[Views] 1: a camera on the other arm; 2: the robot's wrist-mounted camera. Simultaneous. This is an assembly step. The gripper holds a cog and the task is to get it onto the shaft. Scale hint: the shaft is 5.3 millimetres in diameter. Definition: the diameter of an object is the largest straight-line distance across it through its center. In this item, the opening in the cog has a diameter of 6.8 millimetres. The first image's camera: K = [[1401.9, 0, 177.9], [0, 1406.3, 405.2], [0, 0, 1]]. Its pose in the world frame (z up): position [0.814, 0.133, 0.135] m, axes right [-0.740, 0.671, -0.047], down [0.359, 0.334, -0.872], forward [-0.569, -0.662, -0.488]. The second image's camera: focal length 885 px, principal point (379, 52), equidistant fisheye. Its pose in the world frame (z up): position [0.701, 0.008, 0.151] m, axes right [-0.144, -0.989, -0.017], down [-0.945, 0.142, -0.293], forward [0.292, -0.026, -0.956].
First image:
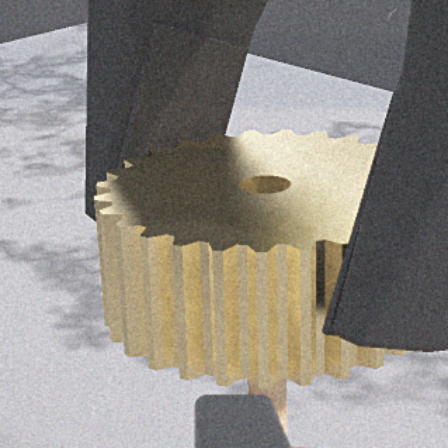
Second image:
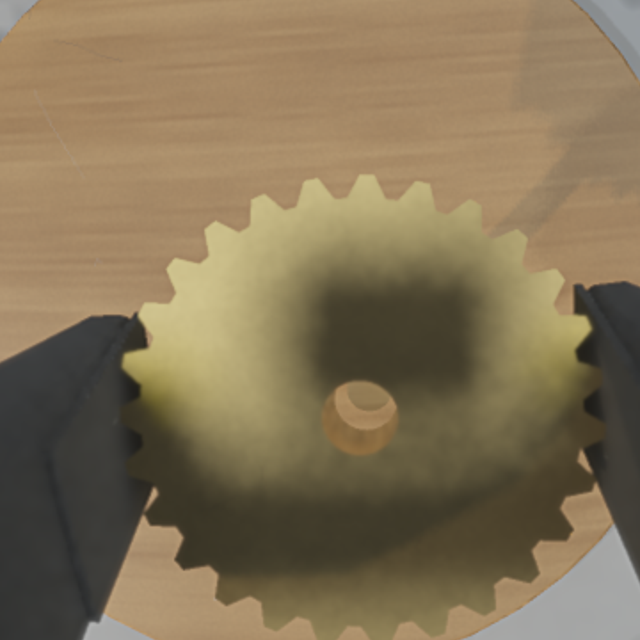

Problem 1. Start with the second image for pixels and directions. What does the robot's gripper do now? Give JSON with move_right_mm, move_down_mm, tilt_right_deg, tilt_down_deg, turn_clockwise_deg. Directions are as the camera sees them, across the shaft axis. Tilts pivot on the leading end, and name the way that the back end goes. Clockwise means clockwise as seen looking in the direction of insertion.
{"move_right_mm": 0.1, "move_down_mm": -0.2, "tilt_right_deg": 0, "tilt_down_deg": 0, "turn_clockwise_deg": 0}
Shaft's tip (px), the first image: (267, 380)
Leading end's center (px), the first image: (267, 309)
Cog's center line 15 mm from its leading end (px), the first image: (265, 204)
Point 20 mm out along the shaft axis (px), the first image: (264, 245)
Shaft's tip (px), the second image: (369, 389)
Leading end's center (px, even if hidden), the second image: (366, 399)
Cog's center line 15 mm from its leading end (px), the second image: (361, 414)
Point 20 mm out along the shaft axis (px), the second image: (363, 406)
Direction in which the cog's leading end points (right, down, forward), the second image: [0.02, 0.29, 0.96]
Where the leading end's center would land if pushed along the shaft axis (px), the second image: (368, 391)
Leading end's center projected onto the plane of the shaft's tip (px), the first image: (268, 380)
